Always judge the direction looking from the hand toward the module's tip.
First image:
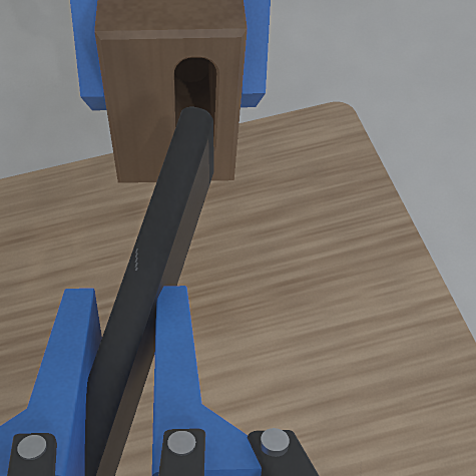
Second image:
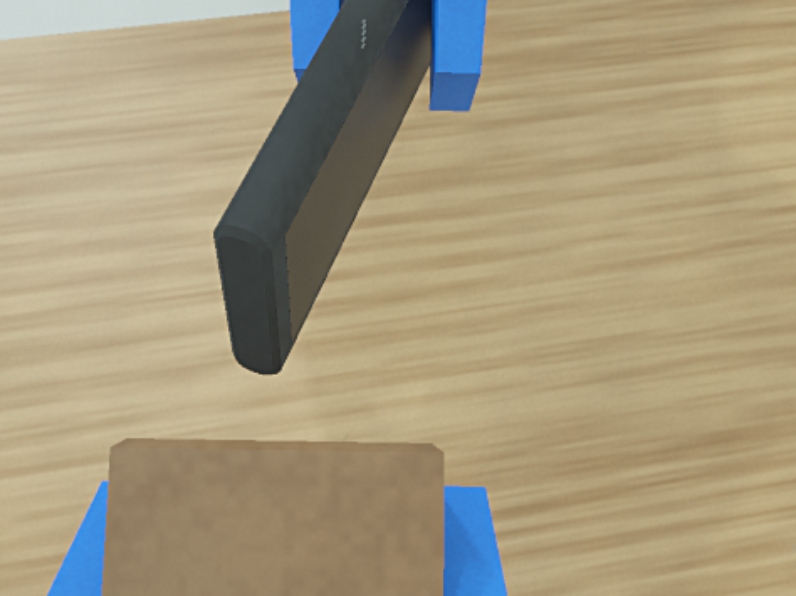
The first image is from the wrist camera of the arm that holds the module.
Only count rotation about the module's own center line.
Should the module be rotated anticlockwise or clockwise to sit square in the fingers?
clockwise
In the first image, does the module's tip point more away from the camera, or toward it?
away
